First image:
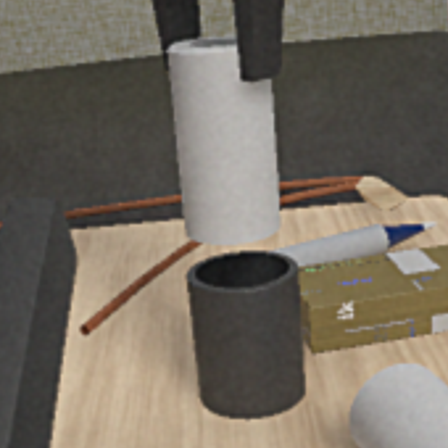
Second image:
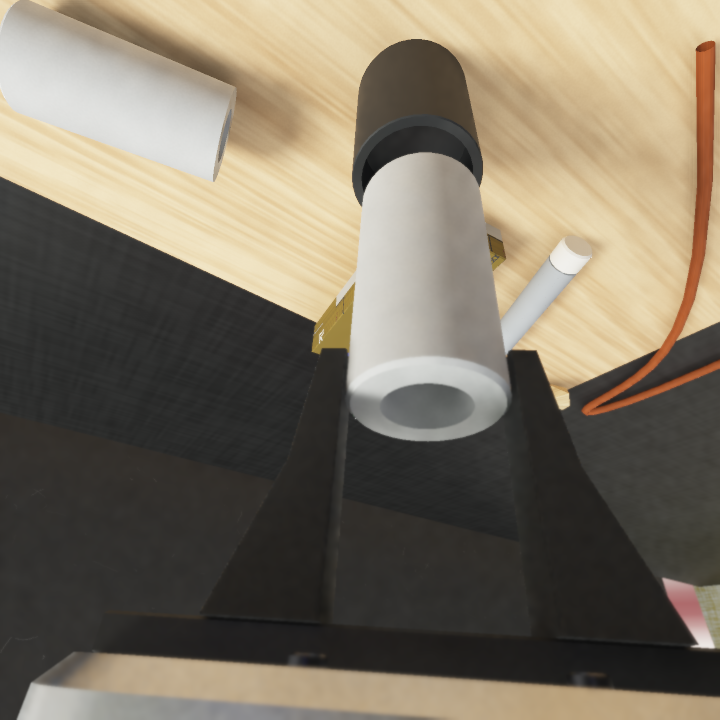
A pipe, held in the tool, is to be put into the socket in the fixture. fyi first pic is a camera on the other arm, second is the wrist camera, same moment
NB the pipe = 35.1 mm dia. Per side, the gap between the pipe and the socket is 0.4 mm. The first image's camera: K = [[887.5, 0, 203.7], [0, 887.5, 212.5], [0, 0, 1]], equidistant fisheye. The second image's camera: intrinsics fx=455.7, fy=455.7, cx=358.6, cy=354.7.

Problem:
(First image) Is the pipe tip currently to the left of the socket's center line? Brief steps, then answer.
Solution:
Leading end at (232, 227), socket at (242, 269)
Gap along the axis ≈ 17.1 mm
Pushed straight in, it lands at (236, 271)
Its miss has a component of 5.4 px to the left
Scale that way ≈ 2.67 px/mm
Offset = 5.4 / 2.67 = 2.0 mm
So: Yes
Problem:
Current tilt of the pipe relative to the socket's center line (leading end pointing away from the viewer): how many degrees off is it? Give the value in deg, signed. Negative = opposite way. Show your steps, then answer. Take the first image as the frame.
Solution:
If it were straight, the pipe would be seen about 72° from end-on
It's seen about 70° from end-on
Its rear end leans 72 - 70 = 2° toward the viewer, so its leading end points away from the viewer
So: 2
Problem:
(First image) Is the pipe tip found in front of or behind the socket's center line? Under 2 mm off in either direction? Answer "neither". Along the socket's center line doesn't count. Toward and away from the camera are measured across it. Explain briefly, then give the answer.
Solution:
The first image: leading end at (232, 227), socket at (242, 269)
The second image: leading end at (420, 207), socket at (416, 180)
Let g be the gap along the axis, d the offset away from the first image's camera, and s the offset to the right in the first image
s ≈ -2.0 mm
In the first image it looks 15.6 mm out along the axis: 0.93 g + 0.36 d = 15.6
In the second image it looks 0.7 mm across the axis (right is positive): 0.7 d - 0.71 s = 0.7
Solving: g = 17.2 mm, d = -1.0 mm
So: neither
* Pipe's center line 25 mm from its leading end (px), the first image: (227, 162)
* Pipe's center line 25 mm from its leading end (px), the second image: (422, 265)
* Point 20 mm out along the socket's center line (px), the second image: (419, 219)
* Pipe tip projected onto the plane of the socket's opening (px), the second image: (418, 174)
